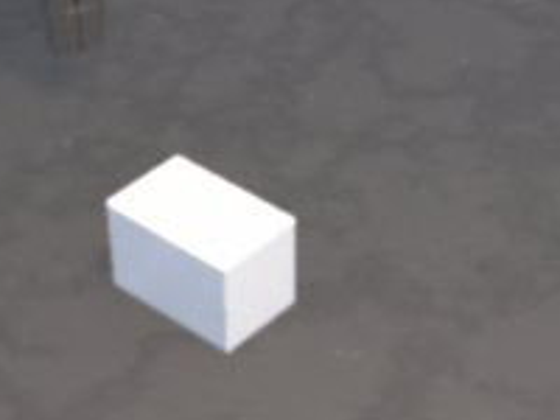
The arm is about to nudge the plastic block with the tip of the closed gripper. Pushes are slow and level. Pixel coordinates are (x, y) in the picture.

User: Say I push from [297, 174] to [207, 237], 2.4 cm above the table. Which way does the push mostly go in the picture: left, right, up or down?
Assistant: left

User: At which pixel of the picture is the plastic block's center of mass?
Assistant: [201, 252]

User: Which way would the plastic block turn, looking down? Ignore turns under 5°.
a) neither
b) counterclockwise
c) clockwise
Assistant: a
